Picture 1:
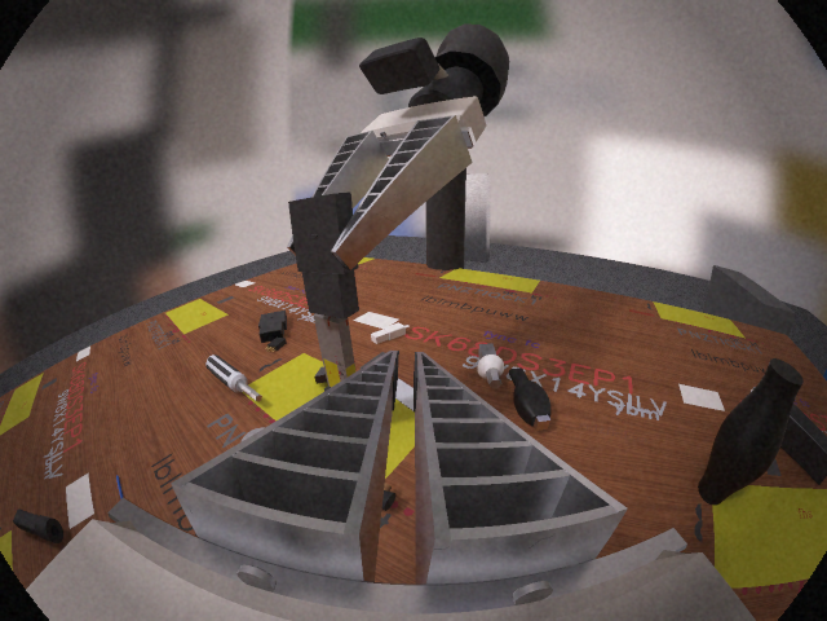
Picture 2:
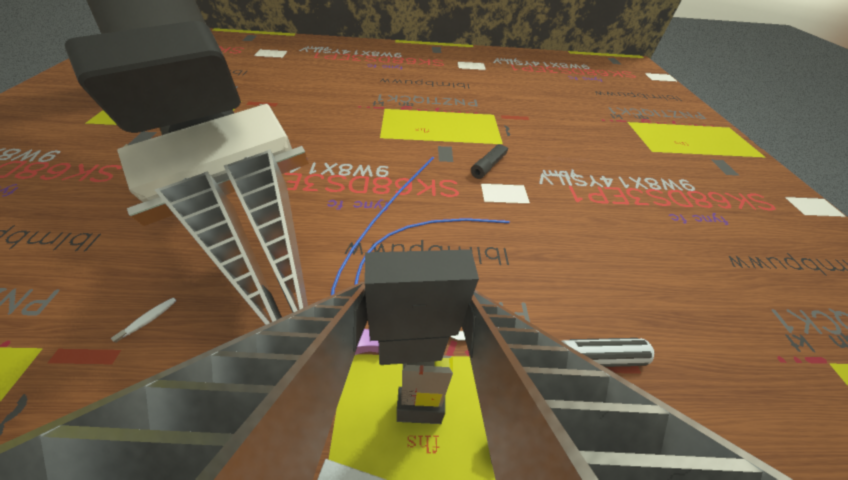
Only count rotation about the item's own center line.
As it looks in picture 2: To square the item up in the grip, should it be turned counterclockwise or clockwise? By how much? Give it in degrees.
8° clockwise
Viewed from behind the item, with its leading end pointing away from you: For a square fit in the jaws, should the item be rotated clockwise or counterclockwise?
clockwise
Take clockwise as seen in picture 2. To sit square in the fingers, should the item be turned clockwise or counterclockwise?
clockwise
